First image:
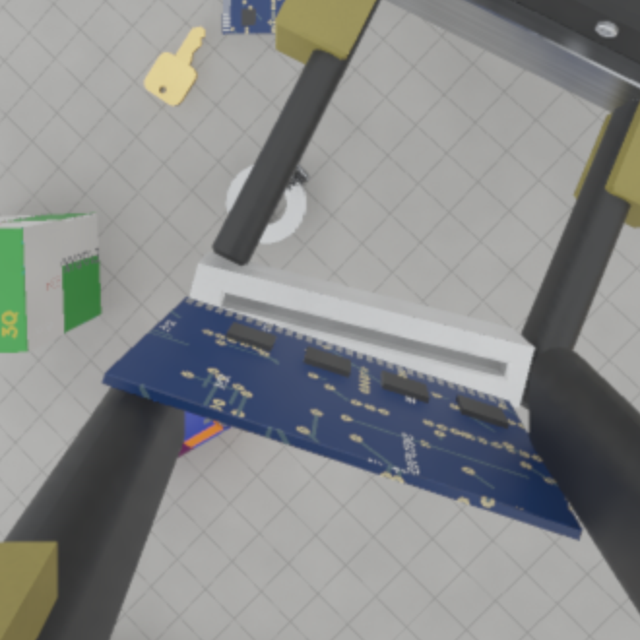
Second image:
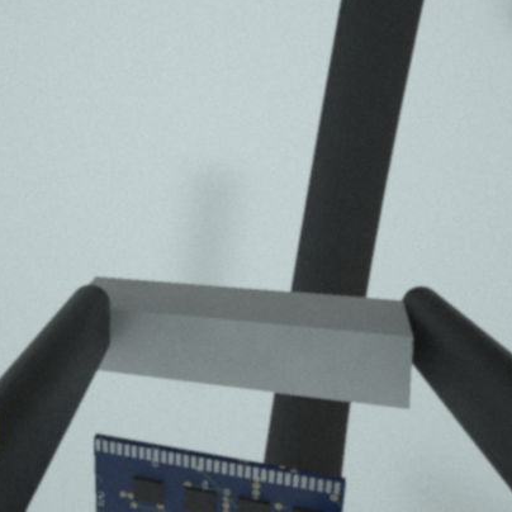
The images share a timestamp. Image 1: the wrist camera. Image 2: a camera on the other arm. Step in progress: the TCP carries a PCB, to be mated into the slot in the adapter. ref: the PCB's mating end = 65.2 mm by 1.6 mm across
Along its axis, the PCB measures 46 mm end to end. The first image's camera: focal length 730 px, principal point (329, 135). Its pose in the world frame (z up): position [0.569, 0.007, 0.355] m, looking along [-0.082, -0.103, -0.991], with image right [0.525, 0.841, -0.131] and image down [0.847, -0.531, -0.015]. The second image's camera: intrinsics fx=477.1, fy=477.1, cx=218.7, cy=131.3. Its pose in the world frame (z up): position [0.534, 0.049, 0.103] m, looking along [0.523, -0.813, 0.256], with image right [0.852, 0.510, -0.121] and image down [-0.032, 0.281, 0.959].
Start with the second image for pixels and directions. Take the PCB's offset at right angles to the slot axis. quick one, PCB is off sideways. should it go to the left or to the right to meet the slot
to the right
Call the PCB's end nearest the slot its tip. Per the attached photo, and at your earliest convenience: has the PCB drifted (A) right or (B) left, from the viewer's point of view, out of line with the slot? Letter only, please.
B
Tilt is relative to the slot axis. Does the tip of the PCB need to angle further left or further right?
Further left
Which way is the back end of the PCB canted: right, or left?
It's canted left.
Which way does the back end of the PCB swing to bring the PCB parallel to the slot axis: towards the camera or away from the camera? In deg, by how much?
2 deg towards
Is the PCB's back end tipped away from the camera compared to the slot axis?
Yes
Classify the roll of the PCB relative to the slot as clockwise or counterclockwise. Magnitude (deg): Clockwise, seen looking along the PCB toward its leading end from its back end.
3 deg clockwise
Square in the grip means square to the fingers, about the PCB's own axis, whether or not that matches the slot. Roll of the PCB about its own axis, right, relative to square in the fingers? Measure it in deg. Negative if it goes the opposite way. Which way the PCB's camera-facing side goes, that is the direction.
17
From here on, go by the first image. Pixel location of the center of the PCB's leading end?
(345, 351)
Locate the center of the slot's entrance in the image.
(365, 336)
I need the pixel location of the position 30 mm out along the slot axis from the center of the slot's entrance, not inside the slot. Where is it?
(379, 380)
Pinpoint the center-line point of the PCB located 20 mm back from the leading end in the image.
(343, 387)
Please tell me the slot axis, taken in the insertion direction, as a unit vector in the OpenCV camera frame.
[-0.04, 0.00, 1.00]
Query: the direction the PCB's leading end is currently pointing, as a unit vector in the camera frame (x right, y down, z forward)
[0.04, 0.00, 1.00]
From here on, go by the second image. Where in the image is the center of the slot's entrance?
(240, 368)
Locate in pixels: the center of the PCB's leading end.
(215, 456)
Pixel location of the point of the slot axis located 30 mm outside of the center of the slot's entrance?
(243, 470)
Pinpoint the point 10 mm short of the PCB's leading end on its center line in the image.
(213, 487)
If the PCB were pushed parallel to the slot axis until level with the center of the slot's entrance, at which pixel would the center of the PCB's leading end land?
(211, 370)
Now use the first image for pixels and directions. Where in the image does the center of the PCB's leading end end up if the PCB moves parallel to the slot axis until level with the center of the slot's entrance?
(338, 319)
